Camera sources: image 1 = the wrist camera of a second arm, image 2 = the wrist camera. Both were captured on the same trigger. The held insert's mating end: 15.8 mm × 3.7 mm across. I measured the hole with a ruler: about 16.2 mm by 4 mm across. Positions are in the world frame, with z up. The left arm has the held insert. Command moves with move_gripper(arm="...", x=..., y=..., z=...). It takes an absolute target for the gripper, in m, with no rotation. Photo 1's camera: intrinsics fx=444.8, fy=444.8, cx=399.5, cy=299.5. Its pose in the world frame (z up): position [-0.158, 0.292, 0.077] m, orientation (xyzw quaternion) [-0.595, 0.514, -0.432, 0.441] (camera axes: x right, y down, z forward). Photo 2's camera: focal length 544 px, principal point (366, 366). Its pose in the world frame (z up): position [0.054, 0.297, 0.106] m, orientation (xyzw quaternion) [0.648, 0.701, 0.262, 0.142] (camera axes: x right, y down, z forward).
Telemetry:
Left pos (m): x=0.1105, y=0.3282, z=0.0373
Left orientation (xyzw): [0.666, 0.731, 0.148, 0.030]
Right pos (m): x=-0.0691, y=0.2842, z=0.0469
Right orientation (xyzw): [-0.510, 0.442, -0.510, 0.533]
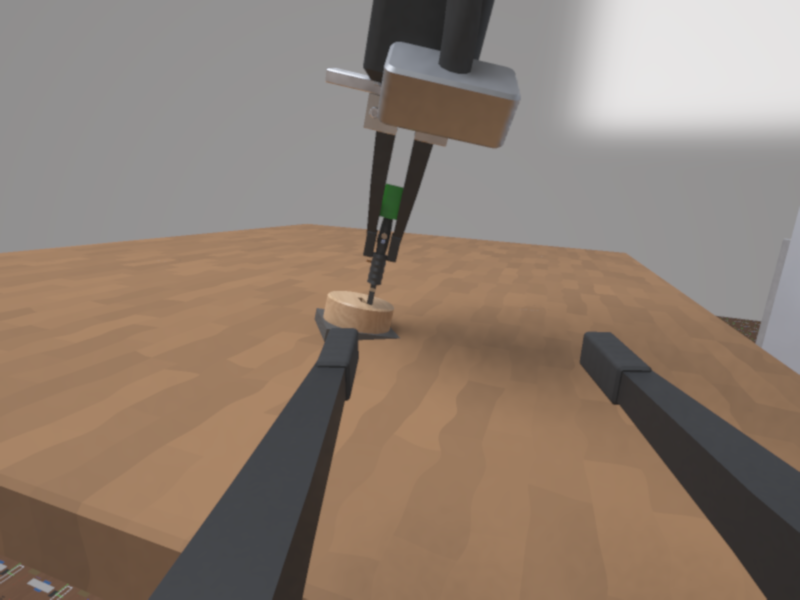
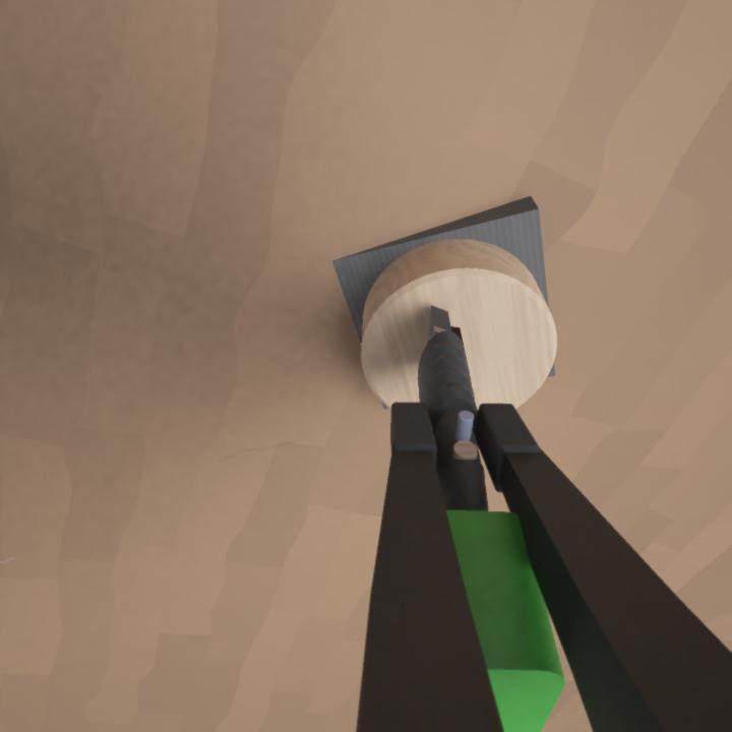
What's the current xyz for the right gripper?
x=-0.0691, y=0.2842, z=0.0469

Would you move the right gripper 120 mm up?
move_gripper(arm="right", x=-0.0691, y=0.2842, z=0.1669)

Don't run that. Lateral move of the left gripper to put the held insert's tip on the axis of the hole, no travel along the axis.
move_gripper(arm="left", x=0.1149, y=0.3335, z=0.0379)

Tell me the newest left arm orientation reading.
[0.666, 0.731, 0.148, 0.030]
